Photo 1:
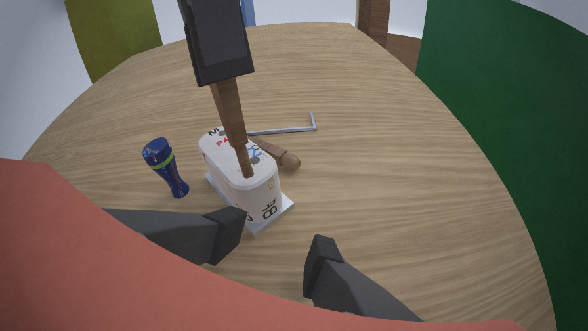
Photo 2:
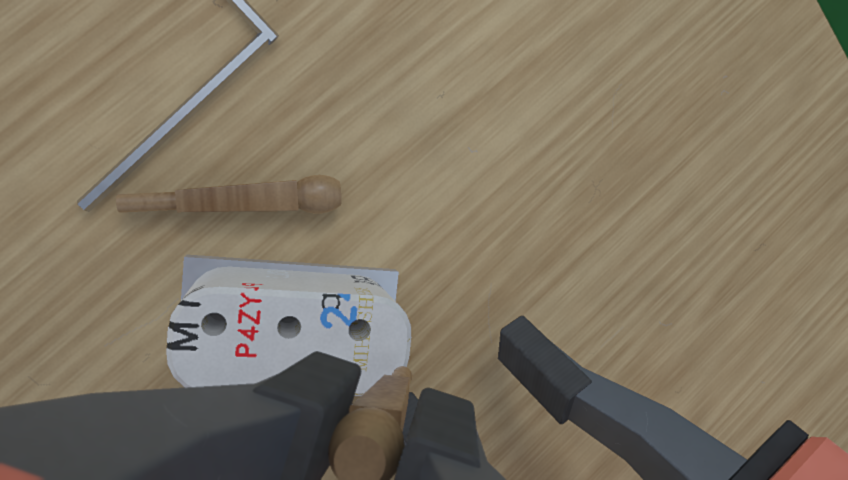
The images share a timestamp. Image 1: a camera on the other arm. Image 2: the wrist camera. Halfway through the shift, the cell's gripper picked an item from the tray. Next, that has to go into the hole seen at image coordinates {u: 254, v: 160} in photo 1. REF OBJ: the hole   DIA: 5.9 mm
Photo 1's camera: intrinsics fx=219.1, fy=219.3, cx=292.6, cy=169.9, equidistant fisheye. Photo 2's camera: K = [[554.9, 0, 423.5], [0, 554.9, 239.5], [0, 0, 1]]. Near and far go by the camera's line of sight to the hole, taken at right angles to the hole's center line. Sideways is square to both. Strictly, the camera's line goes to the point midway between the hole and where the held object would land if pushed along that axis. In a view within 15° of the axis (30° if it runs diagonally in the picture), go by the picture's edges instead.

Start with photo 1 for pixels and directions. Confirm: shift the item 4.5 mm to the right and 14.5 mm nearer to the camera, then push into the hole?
No. That move goes the wrong way. Swing the item's tail end 20° nearer to the camera, pivoting on its tip. Move the item 4.5 mm to the right and 14.5 mm further from the camera. Then guide it straight in.
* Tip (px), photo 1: (248, 175)
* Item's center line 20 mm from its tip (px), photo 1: (236, 134)
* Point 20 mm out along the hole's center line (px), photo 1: (247, 129)
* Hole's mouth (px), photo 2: (359, 330)
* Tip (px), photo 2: (402, 376)
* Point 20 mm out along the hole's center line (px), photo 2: (372, 354)
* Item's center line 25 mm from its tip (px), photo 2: (390, 400)
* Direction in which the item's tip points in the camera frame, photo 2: [0.06, 0.04, 1.00]
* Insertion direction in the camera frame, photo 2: [-0.26, -0.11, 0.96]
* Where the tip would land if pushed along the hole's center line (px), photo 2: (398, 369)
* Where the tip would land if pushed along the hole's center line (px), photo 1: (251, 182)
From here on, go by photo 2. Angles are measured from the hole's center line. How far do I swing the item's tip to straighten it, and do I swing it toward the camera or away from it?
17°, toward the camera
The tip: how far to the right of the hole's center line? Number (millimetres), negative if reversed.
+3.4
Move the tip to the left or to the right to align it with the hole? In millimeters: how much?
Left, 3.4 mm
